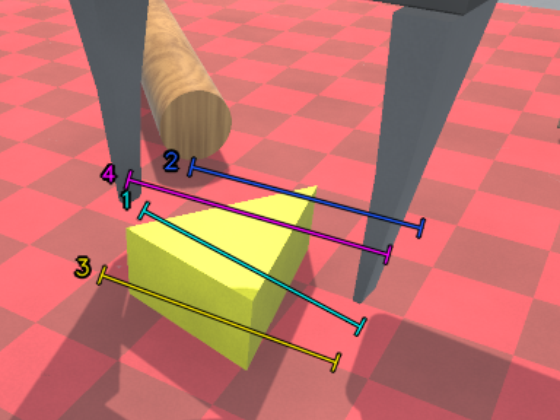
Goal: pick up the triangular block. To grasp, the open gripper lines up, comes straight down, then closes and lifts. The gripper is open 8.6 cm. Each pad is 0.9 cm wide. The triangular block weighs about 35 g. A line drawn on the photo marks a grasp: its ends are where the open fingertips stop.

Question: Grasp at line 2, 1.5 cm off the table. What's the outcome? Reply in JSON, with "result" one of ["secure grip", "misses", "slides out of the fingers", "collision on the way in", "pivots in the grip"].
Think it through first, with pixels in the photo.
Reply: Open fingertips: (191, 167) and (420, 228)
Way in: clear.
Between the pads: nothing. They close 0.4 cm to the side of it.
Answer: {"result": "misses"}
